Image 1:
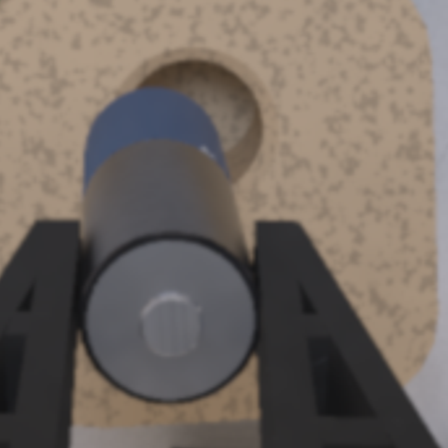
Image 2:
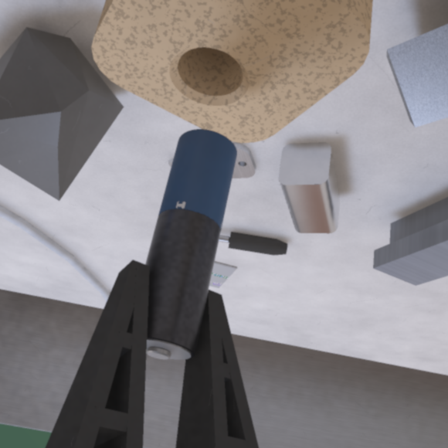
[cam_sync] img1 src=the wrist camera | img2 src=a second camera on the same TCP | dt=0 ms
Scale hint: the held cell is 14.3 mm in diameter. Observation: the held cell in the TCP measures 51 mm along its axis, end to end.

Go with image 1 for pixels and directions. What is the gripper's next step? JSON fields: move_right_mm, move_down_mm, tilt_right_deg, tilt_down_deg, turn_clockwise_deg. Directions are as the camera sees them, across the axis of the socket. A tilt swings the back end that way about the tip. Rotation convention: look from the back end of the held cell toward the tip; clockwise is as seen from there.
{"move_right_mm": 4.3, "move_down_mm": 1.9, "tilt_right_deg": -2, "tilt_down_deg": 0, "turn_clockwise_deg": 0}
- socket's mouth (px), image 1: [192, 132]
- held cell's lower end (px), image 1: [152, 154]
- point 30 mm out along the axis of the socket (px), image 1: [195, 208]
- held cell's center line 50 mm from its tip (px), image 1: [170, 321]
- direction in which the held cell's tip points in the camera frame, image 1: [-0.02, -0.32, 0.95]
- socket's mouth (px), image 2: [209, 78]
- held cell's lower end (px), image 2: [207, 147]
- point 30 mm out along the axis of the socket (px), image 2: [186, 184]
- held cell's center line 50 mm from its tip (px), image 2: [159, 349]
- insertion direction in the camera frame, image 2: [0.15, -0.92, 0.36]
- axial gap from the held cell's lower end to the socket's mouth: 0.0168 m
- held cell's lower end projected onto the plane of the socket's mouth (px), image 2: [219, 91]
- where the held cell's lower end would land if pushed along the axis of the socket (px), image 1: [154, 116]
